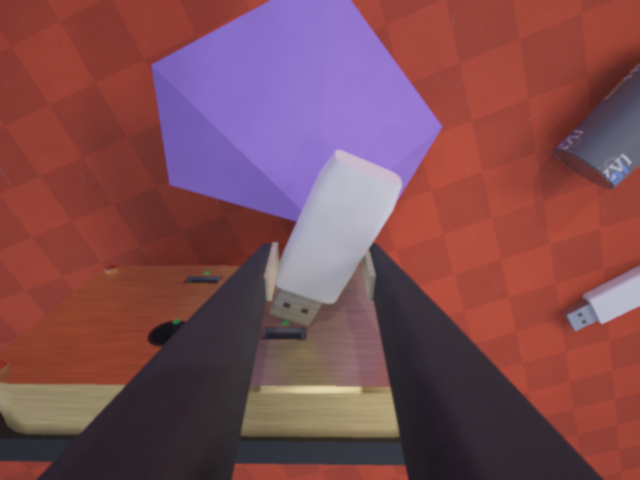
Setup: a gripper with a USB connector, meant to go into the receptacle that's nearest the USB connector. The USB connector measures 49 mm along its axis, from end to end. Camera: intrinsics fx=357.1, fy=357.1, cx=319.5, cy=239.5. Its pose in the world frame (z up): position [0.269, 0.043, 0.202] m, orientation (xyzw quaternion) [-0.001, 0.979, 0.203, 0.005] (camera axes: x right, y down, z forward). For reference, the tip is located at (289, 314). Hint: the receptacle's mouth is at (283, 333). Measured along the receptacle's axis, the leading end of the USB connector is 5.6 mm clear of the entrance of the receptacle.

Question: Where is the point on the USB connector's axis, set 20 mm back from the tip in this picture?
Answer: (316, 266)

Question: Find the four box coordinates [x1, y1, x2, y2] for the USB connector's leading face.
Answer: [268, 302, 309, 327]

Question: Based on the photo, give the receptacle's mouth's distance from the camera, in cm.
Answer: 10.7 cm

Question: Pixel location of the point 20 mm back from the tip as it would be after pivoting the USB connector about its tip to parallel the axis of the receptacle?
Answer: (287, 251)

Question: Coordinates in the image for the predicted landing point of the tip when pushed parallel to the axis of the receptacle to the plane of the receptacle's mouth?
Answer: (290, 330)

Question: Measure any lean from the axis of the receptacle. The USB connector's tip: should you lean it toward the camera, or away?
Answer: toward

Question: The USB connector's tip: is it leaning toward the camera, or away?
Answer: away

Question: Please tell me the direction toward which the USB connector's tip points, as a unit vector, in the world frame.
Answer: [0.39, 0.90, -0.21]

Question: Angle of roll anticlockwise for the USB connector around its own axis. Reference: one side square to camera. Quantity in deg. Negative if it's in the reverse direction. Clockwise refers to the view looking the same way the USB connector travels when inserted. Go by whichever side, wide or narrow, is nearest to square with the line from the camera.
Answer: 15

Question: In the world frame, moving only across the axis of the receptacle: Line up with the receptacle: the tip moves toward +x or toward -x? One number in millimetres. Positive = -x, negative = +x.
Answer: -1.7

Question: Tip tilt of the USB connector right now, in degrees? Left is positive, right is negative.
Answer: +21°

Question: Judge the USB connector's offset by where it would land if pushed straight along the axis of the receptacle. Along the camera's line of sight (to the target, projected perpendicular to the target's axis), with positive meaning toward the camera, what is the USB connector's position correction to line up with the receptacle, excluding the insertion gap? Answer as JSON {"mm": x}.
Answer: {"mm": 1.1}

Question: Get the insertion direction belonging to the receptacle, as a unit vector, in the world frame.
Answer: [0.00, 1.00, 0.00]
